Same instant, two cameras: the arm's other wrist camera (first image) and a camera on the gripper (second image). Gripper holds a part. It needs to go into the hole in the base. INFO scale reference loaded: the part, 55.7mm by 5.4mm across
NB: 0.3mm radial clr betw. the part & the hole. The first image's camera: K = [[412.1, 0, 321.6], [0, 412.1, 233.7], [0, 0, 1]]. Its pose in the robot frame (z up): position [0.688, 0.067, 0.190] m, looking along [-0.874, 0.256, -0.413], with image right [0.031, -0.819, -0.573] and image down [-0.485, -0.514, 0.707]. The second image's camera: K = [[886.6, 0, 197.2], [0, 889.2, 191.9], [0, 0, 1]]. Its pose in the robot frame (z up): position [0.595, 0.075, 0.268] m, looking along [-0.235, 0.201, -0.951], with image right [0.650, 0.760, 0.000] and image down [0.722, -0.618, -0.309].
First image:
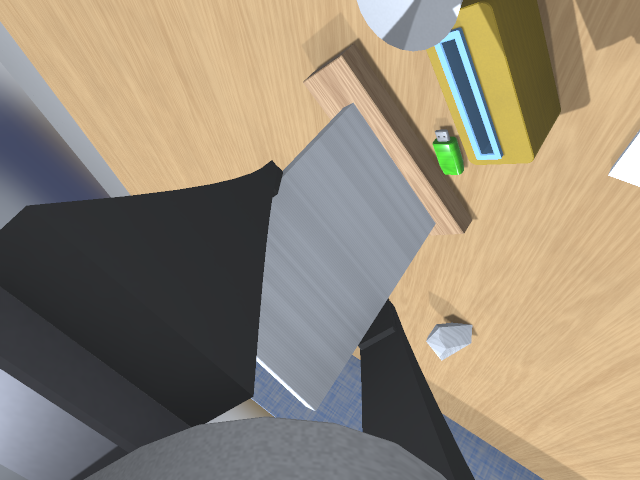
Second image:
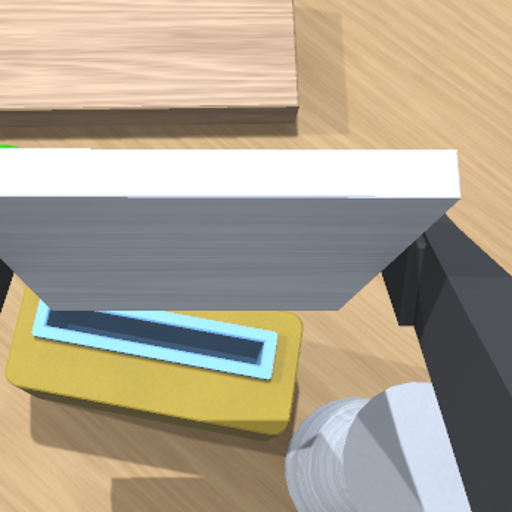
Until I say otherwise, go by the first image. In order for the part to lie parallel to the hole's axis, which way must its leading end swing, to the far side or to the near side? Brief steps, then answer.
Leading end at (392, 168)
50 mm back along its center line: (313, 269)
If it were straight, that would be at (312, 270)
The difference has a component of 1.9 px to the near side
At about 1.09 px/mm, that's 1.9 / 1.09 = 1.7 mm
Its tail end leans asin(1.7 / 50) = 2° that way, so its leading end points to the far side
So: Near side
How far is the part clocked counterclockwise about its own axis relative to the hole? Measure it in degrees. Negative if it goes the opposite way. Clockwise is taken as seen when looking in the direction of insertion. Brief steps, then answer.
Across its leading end, its midline runs from (348, 104) to (430, 223)
Matched to the hole, that would run from (359, 101) to (419, 223)
So it's rolled about 10° counterclockwise
So: 10
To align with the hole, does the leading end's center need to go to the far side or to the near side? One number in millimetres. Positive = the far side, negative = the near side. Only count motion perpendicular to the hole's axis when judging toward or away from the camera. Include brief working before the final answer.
Leading end at (392, 168), hole at (468, 102)
Gap along the axis ≈ 57.7 mm
Pushed straight in, it lands at (461, 80)
Its miss has a component of 13.5 px to the near side
Scale that way ≈ 2.0 px/mm
Offset = 13.5 / 2.0 = 6.8 mm
So: 6.8
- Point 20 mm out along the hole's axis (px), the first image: (448, 130)
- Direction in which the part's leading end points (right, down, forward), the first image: [0.56, -0.70, 0.44]
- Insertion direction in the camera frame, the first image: [0.57, -0.71, 0.41]
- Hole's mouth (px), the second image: (154, 333)
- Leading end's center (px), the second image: (194, 297)
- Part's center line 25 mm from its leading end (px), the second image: (196, 272)
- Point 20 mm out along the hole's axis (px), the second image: (150, 320)
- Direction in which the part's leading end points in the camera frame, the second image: [-0.01, 0.28, 0.96]
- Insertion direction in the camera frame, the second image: [0.00, 0.31, 0.95]
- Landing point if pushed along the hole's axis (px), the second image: (195, 341)
